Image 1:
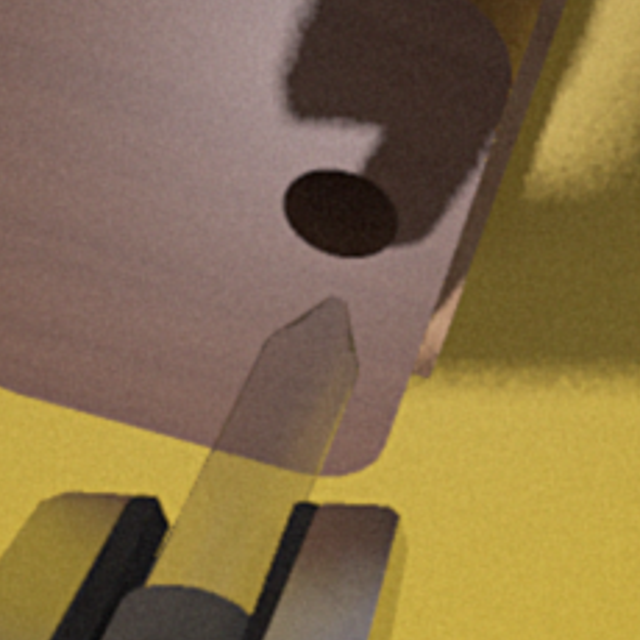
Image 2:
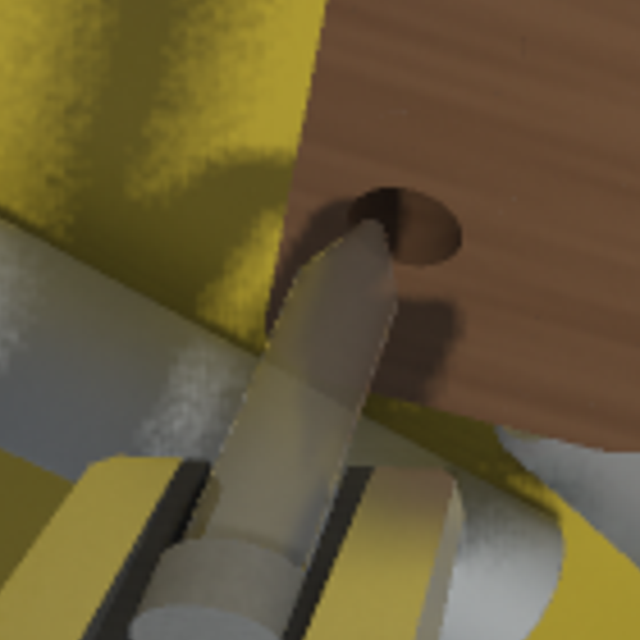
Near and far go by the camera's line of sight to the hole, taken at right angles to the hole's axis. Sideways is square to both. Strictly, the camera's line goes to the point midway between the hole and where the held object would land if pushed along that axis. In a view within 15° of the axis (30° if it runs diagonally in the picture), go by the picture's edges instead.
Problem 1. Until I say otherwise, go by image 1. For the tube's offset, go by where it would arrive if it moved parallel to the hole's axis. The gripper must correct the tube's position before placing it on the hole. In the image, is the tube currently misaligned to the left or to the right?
To the right
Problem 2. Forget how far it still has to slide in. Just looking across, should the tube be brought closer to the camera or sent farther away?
closer
